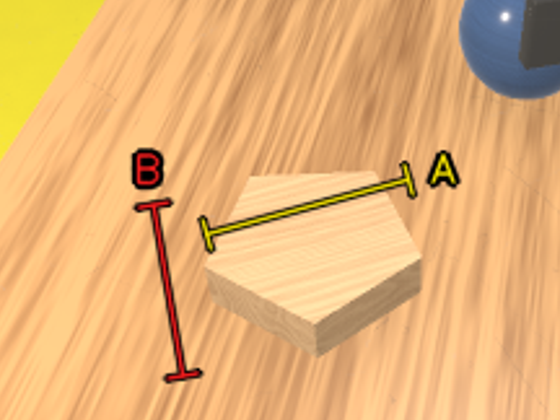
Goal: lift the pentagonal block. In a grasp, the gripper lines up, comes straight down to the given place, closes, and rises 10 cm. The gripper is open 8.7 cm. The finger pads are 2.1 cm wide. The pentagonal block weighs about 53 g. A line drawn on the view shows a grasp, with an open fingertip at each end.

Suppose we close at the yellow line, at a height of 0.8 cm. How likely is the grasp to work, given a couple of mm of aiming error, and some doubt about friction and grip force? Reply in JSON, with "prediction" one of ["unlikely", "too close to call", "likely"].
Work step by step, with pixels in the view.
Open fingertips: [206, 234] and [408, 179]
Way in: clear.
The fingers overlap it by 1.3 cm from their tips.
Width at the pads: 6.3 cm
Once gripped, the pads press on it about 20° from head-on.
Weight: about 53 g
Center of mass: [315, 254], 2.8 cm horizontally from the middle of where it's gripped
The pads can hold that.
Answer: {"prediction": "likely"}
